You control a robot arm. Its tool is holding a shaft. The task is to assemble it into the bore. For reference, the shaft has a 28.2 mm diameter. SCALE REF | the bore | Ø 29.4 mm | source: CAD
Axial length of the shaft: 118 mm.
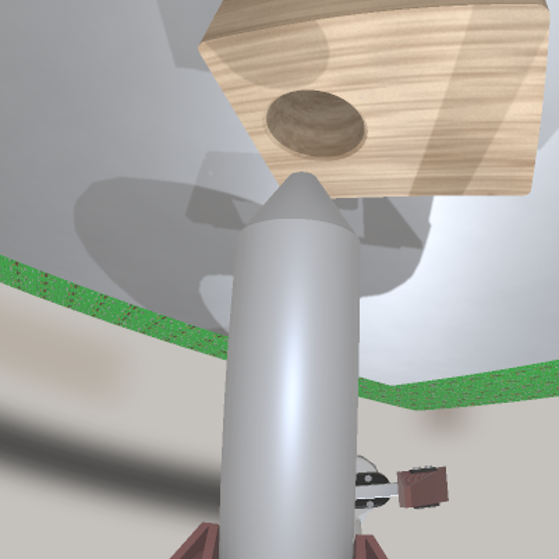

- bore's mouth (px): (314, 128)
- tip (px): (302, 178)
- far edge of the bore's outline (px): (308, 157)
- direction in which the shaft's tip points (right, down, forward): [0.03, -0.96, 0.29]
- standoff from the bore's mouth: 26 mm
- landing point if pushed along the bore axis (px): (318, 102)
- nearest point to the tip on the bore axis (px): (298, 202)
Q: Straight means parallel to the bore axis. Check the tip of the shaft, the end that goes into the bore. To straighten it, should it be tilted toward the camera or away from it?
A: Away from it
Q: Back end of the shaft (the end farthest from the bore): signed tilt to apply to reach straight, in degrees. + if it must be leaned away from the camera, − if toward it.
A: -6°
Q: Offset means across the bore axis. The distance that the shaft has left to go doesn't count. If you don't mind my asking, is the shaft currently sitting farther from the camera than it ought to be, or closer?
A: closer
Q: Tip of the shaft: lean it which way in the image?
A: Right
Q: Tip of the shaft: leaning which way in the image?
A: Left
